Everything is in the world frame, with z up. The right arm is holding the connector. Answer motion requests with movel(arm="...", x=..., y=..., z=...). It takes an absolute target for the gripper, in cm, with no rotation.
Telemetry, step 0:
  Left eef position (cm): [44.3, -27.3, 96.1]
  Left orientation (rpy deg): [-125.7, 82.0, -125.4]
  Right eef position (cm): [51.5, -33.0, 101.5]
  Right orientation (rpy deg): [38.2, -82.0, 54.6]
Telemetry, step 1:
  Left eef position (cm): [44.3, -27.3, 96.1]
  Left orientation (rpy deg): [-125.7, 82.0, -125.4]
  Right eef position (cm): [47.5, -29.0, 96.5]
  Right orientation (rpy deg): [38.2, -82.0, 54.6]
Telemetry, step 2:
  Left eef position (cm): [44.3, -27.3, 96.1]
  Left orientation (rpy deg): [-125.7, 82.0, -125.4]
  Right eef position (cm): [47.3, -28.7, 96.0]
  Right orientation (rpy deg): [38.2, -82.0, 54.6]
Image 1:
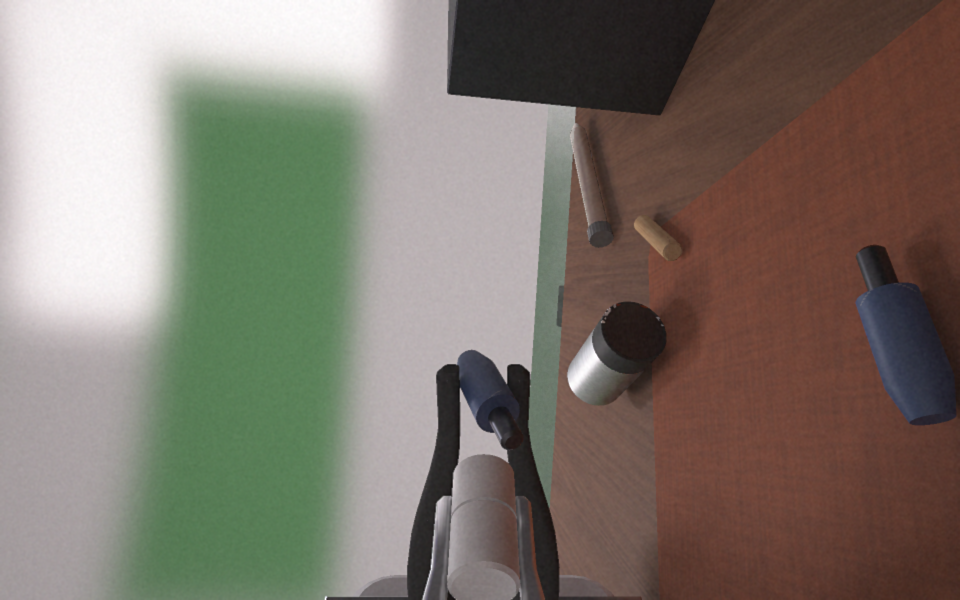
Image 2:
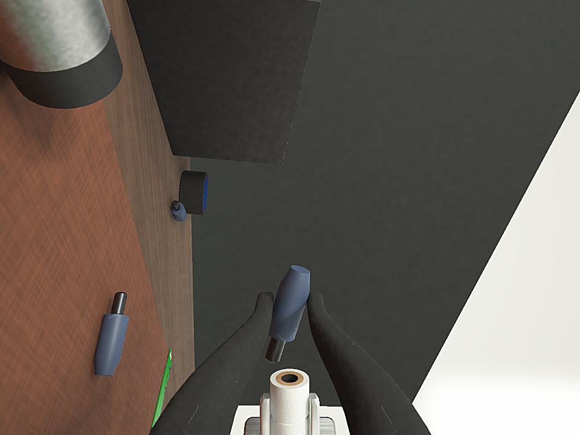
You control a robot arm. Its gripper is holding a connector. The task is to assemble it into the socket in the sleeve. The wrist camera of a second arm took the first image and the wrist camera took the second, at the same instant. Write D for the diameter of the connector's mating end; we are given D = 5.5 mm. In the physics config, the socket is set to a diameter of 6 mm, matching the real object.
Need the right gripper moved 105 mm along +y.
movel(arm="right", x=47.3, y=-18.2, z=96.0)
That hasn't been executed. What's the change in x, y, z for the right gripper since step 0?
[-4.2, 4.3, -5.5]
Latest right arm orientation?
[38.2, -82.0, 54.6]
